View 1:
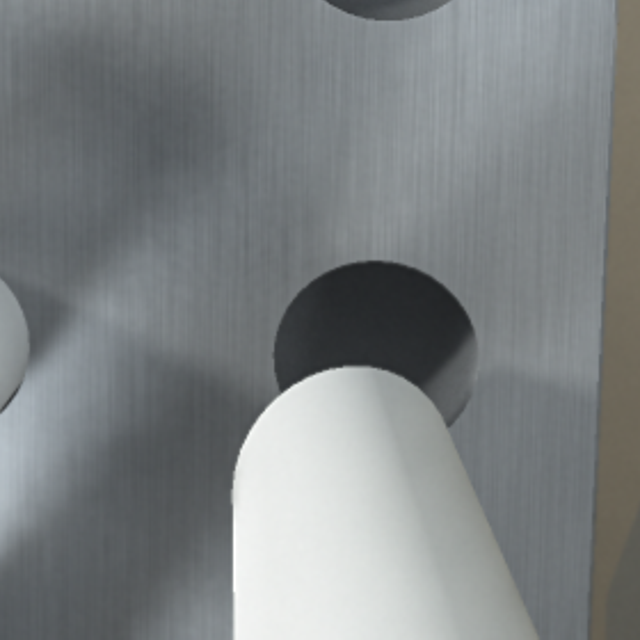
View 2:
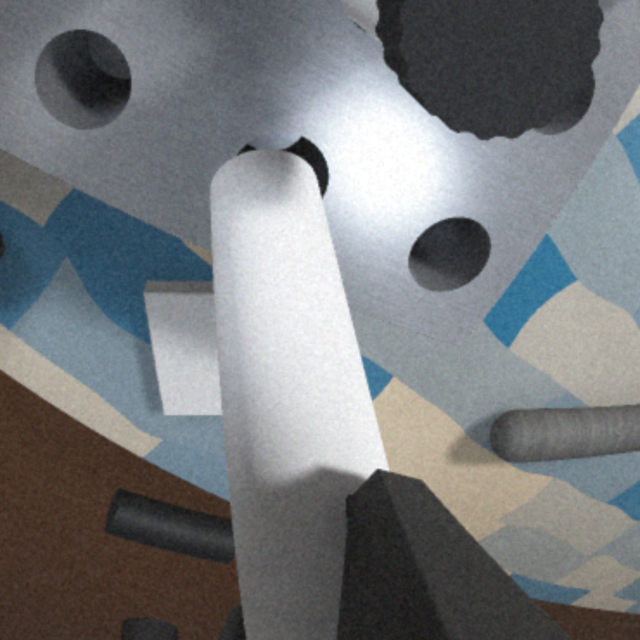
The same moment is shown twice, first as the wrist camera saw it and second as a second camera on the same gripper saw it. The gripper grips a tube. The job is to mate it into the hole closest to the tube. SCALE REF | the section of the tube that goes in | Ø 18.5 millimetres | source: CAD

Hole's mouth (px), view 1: (376, 358)
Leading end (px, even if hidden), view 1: (344, 475)
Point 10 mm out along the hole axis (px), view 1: (359, 421)
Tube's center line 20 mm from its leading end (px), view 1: (370, 595)
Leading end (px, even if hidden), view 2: (263, 187)
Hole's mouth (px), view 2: (279, 178)
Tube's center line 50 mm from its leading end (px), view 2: (306, 469)
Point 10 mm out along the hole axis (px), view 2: (283, 201)
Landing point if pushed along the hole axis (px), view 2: (261, 163)
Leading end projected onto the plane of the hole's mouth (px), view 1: (363, 404)
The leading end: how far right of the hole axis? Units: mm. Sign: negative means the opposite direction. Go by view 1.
-0.1
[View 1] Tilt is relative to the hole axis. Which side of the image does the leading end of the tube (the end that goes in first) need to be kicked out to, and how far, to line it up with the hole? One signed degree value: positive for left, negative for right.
-11°
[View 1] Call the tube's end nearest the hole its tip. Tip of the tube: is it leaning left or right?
Left.
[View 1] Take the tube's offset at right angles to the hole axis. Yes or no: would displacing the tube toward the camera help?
Yes
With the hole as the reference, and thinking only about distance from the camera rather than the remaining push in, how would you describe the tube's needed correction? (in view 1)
Closer to the camera
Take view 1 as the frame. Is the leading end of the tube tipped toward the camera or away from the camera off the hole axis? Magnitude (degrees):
Away, 15°
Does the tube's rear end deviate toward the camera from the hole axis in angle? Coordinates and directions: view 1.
Yes
